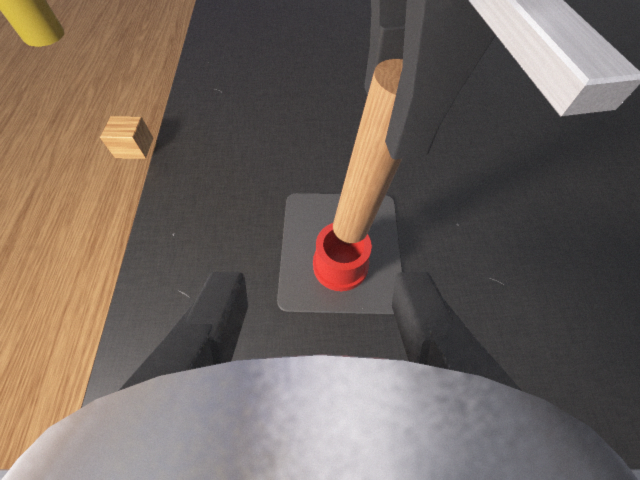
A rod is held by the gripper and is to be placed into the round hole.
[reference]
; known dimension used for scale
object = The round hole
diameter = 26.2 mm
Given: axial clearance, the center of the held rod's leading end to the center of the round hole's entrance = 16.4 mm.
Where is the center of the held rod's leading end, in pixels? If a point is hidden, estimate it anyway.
[350, 227]
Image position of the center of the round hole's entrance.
[343, 244]
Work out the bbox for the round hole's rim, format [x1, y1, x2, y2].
[323, 227, 364, 263]
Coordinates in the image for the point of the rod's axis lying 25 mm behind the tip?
[359, 202]
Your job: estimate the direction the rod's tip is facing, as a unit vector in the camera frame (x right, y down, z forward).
[-0.11, 0.49, 0.86]
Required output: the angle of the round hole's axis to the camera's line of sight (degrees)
29
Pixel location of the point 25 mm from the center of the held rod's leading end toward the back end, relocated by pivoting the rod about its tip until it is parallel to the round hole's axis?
[354, 202]
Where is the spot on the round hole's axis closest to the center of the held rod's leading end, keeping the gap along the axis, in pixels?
[345, 231]
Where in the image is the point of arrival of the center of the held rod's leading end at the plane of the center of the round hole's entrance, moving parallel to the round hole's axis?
[348, 241]
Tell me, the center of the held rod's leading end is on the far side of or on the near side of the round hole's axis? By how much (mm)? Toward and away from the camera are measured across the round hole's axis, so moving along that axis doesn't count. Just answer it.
3.1 mm to the far side
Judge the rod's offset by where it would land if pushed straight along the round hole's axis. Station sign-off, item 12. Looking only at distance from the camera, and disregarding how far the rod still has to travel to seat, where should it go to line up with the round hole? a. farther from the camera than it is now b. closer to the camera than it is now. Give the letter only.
b
